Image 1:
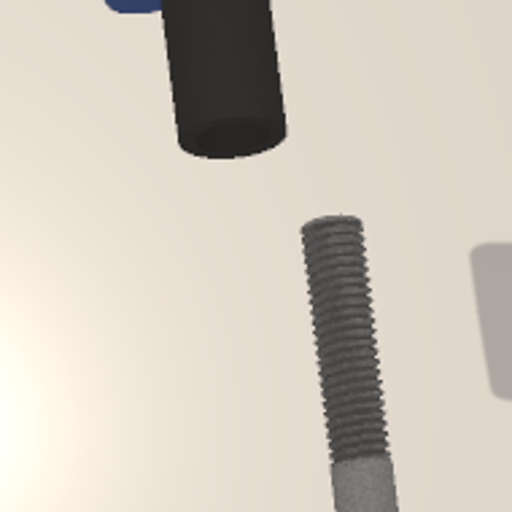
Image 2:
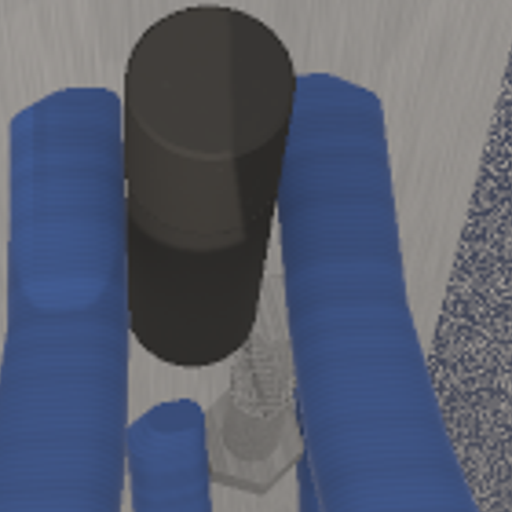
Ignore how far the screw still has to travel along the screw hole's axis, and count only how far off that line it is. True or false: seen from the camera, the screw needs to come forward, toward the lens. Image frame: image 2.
True
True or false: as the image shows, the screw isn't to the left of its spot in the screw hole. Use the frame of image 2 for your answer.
True
